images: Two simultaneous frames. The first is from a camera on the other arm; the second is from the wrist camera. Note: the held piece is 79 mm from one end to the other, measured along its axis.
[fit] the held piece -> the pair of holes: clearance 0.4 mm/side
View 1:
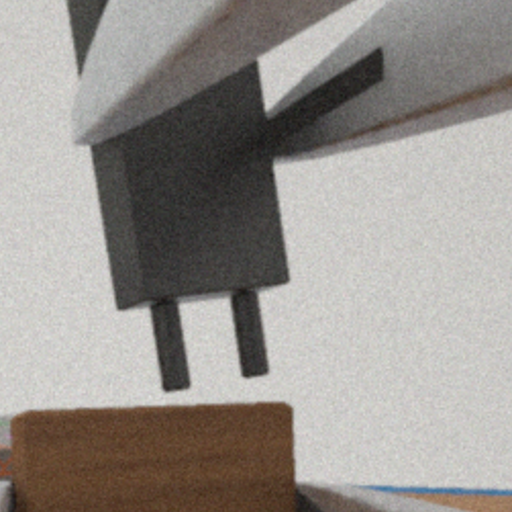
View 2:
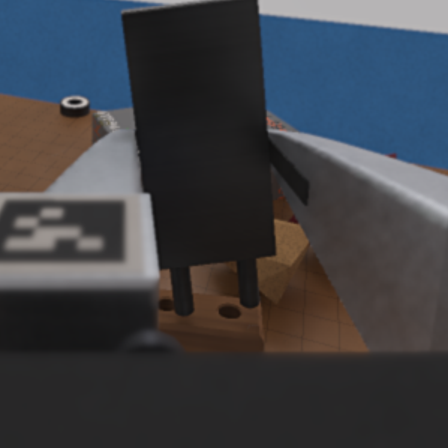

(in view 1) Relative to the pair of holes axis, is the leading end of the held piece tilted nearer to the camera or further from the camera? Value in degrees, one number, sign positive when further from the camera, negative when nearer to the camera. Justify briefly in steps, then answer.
Leading end at (217, 384)
30 mm back along its center line: (191, 217)
If it were straight, that would be at (211, 217)
The difference has a component of 3.6 px nearer to the camera
At about 1.63 px/mm, that's 3.6 / 1.63 = 2.2 mm
Its rear end leans asin(2.2 / 30) = 4° that way, so its leading end points further from the camera
Final answer: 4
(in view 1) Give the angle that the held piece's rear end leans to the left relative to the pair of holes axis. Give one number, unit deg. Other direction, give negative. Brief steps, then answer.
Leading end at (217, 384)
30 mm back along its center line: (191, 217)
If it were straight, that would be at (211, 217)
The difference has a component of 19.4 px to the left
At about 5.72 px/mm, that's 19.4 / 5.72 = 3.4 mm
Its rear end leans asin(3.4 / 30) = 7° that way, so its leading end points to the right
Final answer: 7
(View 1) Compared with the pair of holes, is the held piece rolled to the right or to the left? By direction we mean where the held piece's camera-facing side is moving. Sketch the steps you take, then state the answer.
Across its leading end, its midline runs from (165, 393) to (267, 375)
Matched to the pair of holes, that would run from (159, 394) to (273, 374)
So it's rolled about 11° to the right
Final answer: Right
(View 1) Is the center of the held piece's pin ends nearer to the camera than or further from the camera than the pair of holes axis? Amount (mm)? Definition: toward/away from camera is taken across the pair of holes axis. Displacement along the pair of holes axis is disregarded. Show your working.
View 1: leading end at (217, 384), pair of holes at (181, 406)
View 2: leading end at (217, 307), pair of holes at (197, 307)
Let g be the gap along the axis, d the offset away from view 1's camera, and s the offset to the right in view 1
s ≈ 6.6 mm
In view 1 it looks 3.7 mm out along the axis: 1.0 g - 0.04 d = 3.7
In view 2 it looks 0.3 mm out along the axis: 0.83 g + 0.5 d - 0.23 s = 0.3
Solving: g = 3.6 mm, d = -2.3 mm
Final answer: Nearer, 2.3 mm
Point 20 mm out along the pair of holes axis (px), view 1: (177, 298)
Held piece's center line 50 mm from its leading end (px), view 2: (198, 124)
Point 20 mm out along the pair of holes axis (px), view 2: (200, 239)
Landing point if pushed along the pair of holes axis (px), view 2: (216, 320)
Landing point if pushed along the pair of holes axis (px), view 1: (218, 404)
